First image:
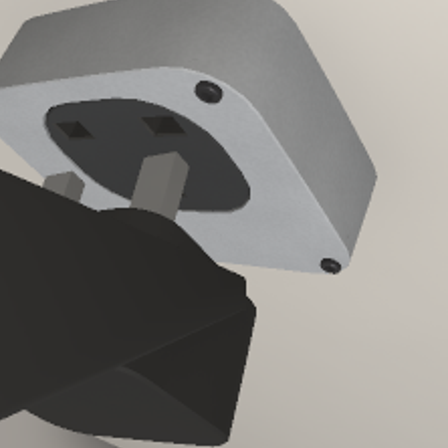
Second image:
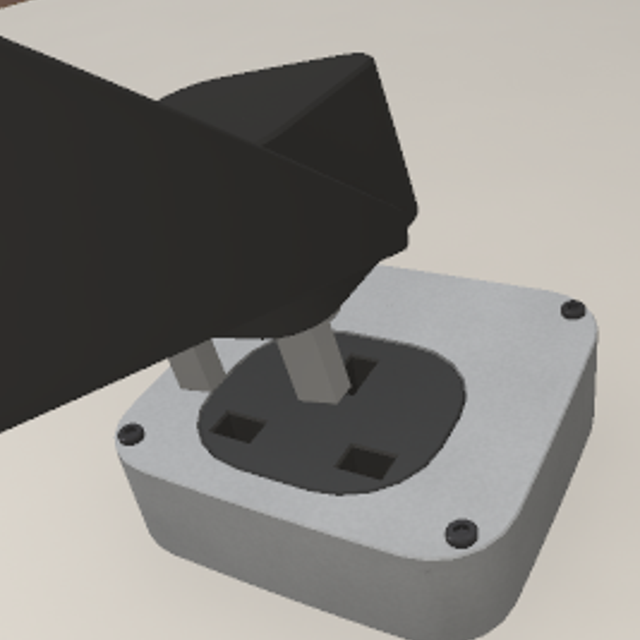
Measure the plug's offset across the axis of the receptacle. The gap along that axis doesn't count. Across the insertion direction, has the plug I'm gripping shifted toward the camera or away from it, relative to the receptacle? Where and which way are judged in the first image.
It has shifted toward the camera.

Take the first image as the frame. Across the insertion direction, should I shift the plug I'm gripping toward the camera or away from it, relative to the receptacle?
I should shift it away from the camera.

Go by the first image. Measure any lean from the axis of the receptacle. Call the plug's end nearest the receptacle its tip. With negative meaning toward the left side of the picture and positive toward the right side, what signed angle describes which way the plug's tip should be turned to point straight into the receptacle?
+8°

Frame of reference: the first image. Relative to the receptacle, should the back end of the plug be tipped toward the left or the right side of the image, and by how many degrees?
Toward the left side, 8 degrees

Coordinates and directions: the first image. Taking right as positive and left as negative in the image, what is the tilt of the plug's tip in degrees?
-8°

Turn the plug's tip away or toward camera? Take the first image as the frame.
toward

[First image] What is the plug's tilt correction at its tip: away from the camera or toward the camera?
The tip needs 6° toward the camera.

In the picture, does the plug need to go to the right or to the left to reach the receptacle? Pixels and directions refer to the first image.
It needs to go to the left.

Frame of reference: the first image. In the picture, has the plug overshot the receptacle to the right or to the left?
It has overshot to the right.

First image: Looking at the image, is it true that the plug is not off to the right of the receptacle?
No
